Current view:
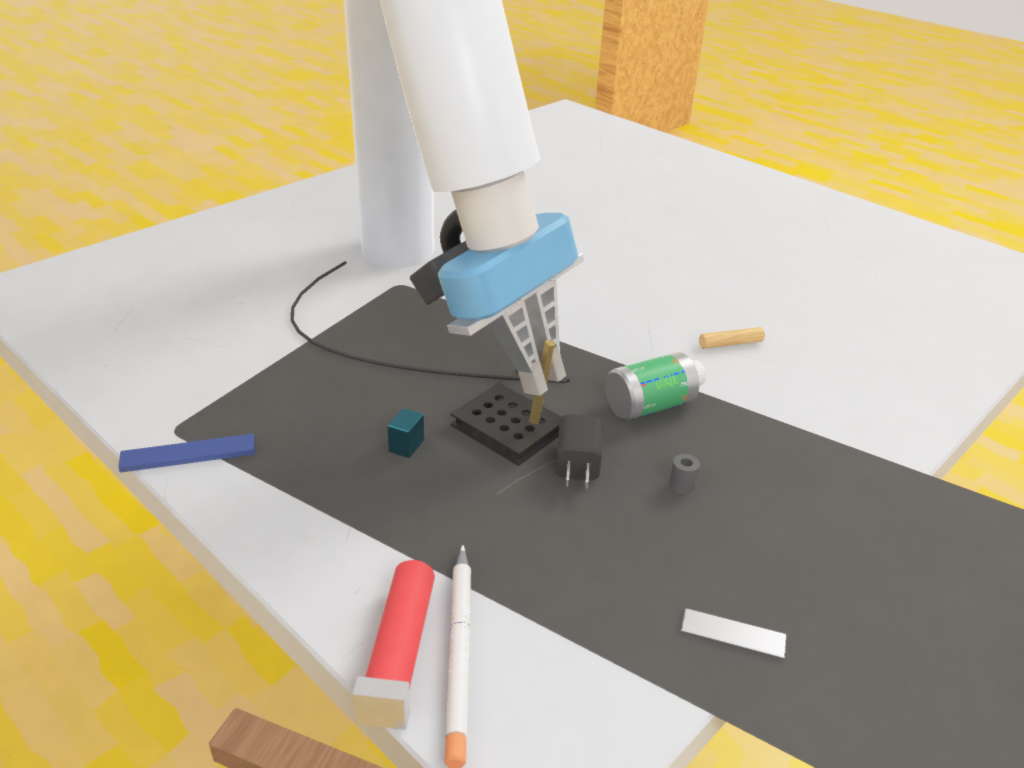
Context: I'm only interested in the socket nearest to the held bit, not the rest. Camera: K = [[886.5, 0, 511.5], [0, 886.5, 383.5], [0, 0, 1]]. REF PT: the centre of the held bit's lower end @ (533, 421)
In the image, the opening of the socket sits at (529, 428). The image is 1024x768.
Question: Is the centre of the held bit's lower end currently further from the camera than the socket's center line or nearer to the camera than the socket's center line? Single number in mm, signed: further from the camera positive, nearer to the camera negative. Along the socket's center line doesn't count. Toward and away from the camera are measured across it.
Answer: 1.2
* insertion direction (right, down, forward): [-0.04, 0.81, 0.58]
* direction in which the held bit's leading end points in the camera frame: [-0.15, 0.85, 0.51]
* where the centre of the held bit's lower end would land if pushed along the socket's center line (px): (533, 427)
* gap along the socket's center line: 5.2 mm
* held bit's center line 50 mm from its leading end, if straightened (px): (537, 362)

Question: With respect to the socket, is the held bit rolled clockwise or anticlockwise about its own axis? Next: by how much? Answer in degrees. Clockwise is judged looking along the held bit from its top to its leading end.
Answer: Can't tell exactly from this view: probably between 18 degrees clockwise and 17 degrees anticlockwise. A closer look or another angle would help.

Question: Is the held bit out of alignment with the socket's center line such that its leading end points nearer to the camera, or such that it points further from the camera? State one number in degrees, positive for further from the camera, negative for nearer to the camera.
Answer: -5

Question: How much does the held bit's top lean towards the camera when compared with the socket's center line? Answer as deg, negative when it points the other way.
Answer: -5
